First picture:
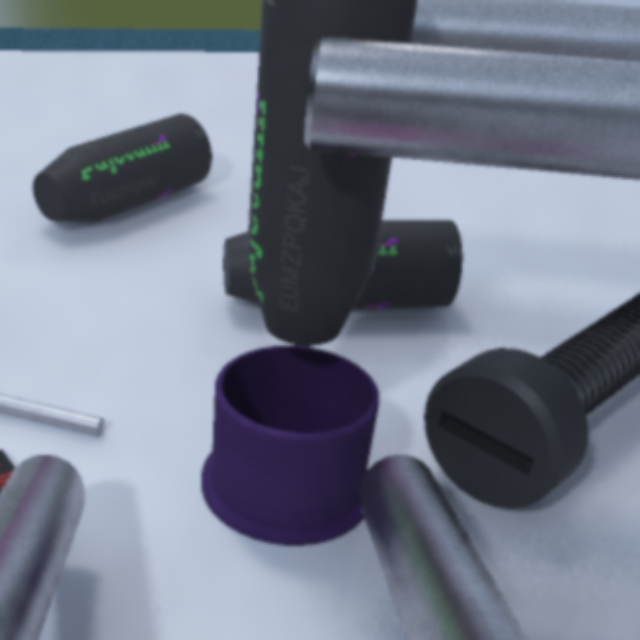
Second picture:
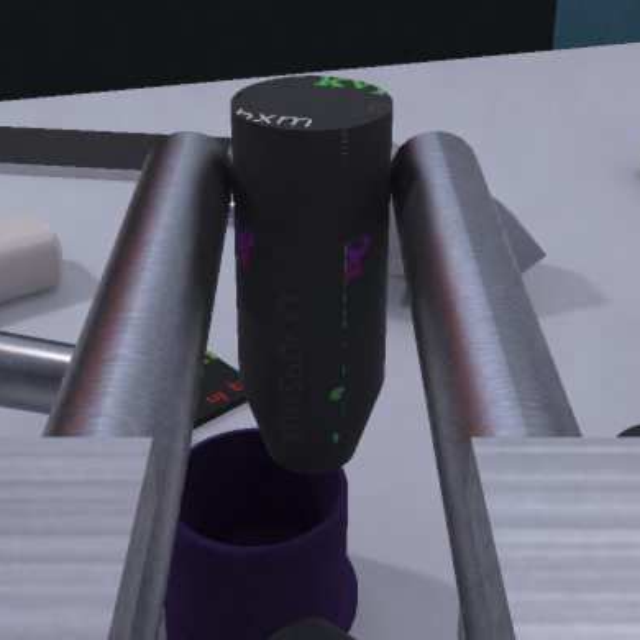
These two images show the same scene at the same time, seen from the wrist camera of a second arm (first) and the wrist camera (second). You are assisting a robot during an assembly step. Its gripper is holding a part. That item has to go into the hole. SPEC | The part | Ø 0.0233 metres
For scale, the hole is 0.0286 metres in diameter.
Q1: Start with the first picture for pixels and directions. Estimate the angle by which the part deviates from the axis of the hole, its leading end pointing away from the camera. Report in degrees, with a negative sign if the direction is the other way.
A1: 0.0
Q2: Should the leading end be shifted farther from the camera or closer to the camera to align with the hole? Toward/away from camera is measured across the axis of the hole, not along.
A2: Closer
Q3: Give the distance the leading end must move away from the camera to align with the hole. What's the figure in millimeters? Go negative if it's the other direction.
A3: -9.5
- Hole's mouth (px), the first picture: [297, 387]
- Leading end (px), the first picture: [303, 326]
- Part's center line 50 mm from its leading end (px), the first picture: [334, 44]
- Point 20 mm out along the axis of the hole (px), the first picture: [308, 291]
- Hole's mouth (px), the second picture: [254, 484]
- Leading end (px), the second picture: [311, 444]
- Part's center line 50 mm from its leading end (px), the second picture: [311, 165]
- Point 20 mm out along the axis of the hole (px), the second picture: [252, 383]
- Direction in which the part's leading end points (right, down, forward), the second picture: [0.00, 0.93, 0.38]
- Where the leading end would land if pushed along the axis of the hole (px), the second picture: [311, 482]
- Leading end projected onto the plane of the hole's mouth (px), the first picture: [299, 360]
